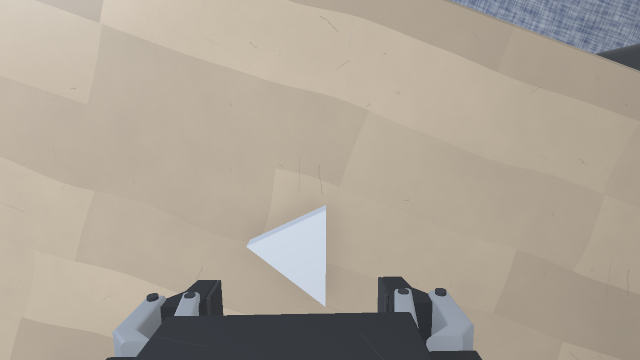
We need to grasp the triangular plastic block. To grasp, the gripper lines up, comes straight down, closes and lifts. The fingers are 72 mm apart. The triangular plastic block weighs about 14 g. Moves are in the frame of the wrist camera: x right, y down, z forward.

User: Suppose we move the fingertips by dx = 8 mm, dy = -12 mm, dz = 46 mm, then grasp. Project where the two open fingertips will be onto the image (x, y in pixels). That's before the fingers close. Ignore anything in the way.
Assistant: (256, 257) and (379, 255)

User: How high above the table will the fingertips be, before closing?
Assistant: 6 mm

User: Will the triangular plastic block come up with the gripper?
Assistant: No.

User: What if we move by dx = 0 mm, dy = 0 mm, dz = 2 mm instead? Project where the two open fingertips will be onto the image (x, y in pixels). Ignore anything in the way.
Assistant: (224, 302) and (376, 299)
